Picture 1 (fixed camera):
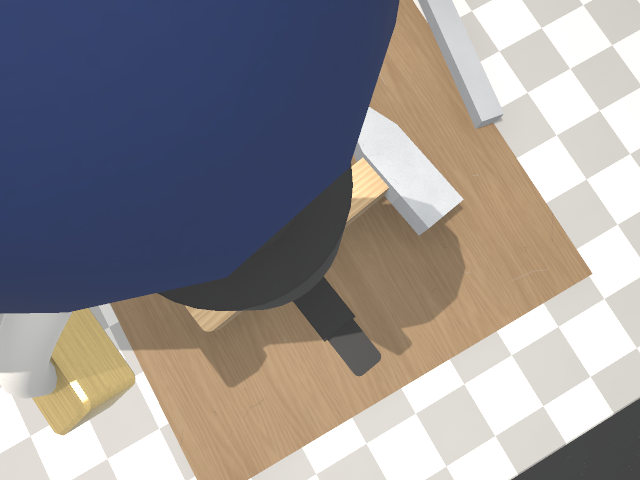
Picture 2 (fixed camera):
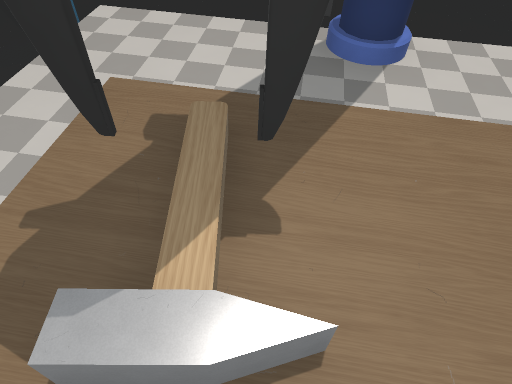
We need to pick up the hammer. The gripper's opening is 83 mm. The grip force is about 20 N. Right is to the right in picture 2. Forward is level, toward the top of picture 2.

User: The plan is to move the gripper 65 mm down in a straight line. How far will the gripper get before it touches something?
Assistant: About 47 mm
